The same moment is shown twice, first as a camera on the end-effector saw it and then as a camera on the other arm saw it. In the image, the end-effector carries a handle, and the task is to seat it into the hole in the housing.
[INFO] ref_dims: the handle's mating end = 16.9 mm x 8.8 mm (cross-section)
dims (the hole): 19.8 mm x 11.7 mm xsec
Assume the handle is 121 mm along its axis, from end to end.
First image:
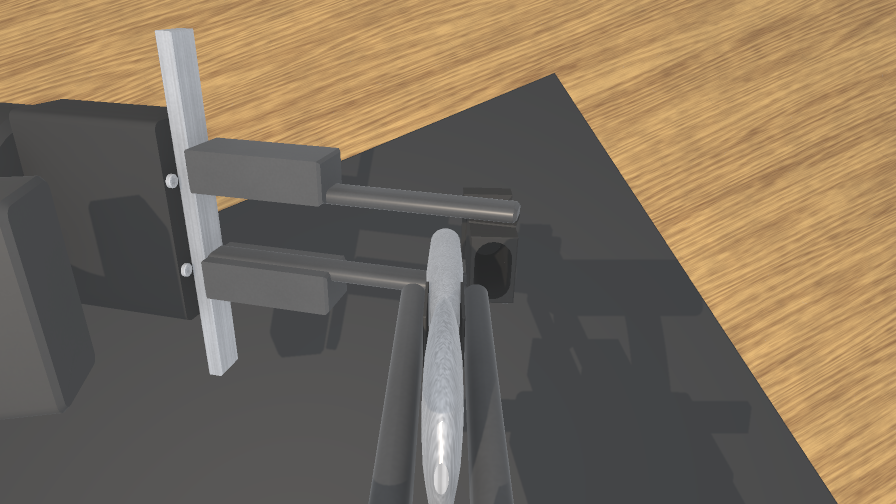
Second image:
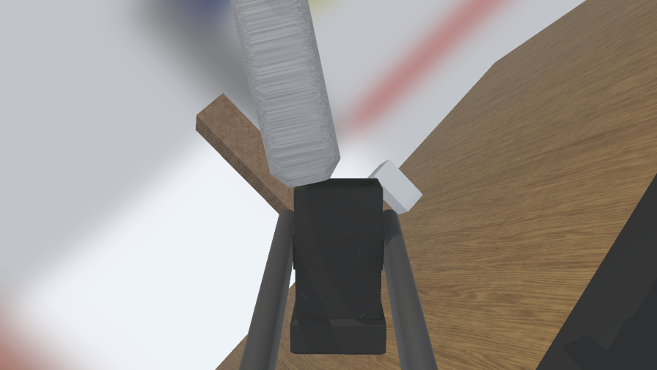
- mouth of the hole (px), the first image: [492, 271]
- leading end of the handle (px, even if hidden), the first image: [445, 253]
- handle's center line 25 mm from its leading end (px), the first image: [444, 273]
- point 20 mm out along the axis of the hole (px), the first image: [497, 301]
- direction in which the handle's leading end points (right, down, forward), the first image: [0.00, -0.22, 0.98]
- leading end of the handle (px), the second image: [309, 182]
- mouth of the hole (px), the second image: [338, 182]
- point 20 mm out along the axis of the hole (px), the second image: [338, 107]
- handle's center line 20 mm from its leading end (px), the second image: [290, 97]
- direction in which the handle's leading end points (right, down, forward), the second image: [0.21, 0.96, 0.19]
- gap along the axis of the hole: 2.8 mm
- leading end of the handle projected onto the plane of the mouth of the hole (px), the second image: [309, 193]
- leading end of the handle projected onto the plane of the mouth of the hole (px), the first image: [445, 249]
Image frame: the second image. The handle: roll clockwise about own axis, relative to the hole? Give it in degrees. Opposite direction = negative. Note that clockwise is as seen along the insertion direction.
-1
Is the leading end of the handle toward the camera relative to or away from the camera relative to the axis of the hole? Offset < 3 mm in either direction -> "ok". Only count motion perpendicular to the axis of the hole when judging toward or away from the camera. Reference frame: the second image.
toward
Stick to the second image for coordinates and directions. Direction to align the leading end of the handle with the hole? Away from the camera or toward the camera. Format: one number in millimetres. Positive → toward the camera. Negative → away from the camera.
-14.8
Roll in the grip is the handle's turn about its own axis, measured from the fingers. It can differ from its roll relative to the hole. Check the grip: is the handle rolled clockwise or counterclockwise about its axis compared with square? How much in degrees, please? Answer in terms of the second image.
0°
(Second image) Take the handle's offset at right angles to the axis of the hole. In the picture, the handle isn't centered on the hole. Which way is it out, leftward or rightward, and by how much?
Leftward, 7.4 mm
